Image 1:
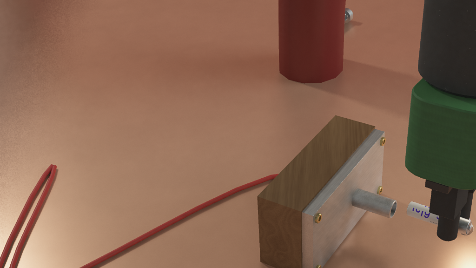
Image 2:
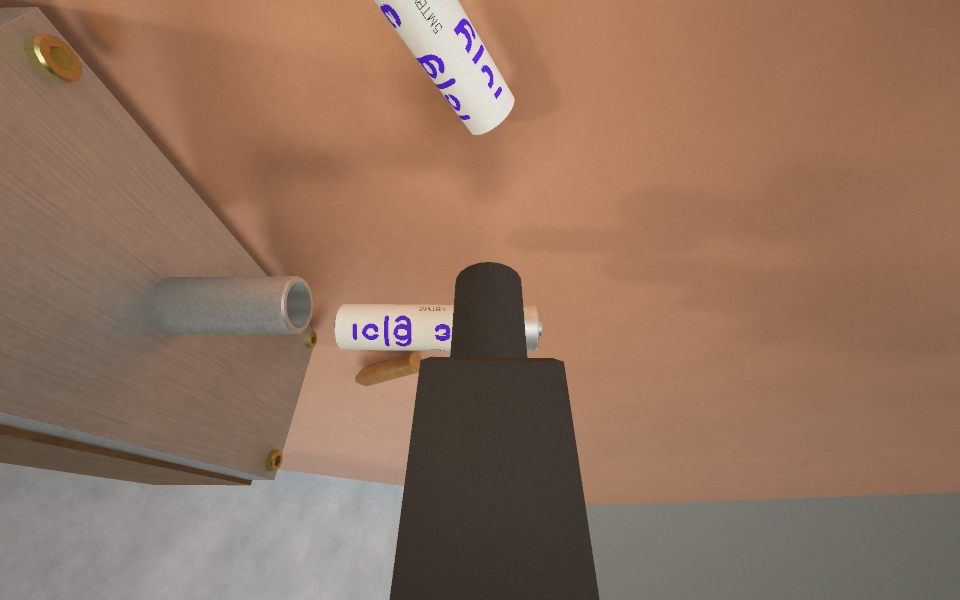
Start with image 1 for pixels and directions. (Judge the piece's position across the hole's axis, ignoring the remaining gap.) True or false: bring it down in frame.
True
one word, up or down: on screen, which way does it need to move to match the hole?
down
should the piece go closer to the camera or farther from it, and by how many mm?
farther from the camera, 3.9 mm
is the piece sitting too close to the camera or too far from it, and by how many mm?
too close to the camera, 3.9 mm
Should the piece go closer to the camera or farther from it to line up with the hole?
Farther
